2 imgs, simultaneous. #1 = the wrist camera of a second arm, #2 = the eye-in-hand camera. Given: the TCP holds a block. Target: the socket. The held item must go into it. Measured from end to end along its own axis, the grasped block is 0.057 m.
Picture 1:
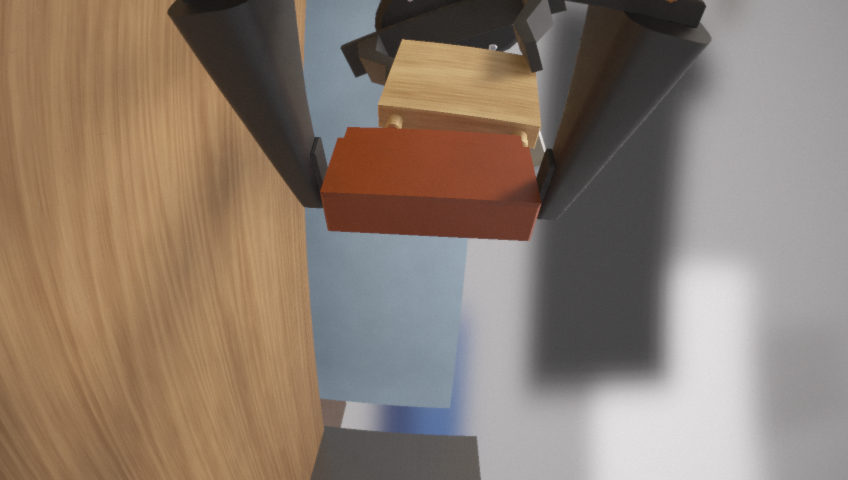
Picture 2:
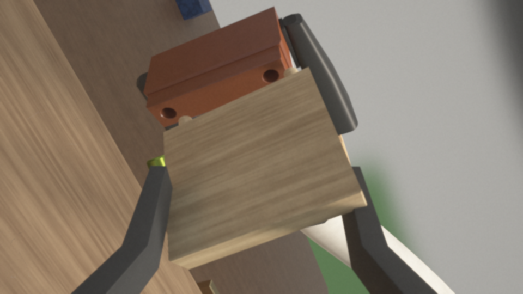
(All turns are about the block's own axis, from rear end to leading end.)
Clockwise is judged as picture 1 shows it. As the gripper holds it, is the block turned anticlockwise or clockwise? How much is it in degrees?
23° clockwise
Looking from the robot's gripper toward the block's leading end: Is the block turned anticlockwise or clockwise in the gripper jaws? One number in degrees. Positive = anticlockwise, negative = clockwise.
23
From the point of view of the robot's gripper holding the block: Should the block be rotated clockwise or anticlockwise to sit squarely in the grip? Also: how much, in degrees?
23° clockwise
